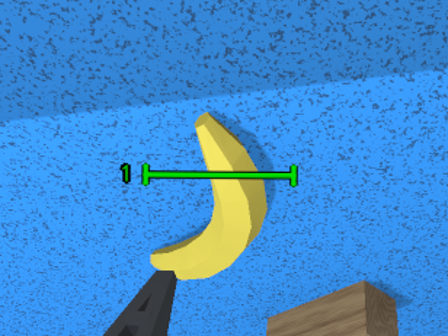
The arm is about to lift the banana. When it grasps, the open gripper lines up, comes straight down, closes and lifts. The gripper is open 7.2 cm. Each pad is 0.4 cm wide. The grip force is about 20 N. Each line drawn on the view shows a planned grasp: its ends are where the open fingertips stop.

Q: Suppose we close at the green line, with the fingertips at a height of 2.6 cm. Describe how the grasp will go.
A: The fingers miss it, and close on air.
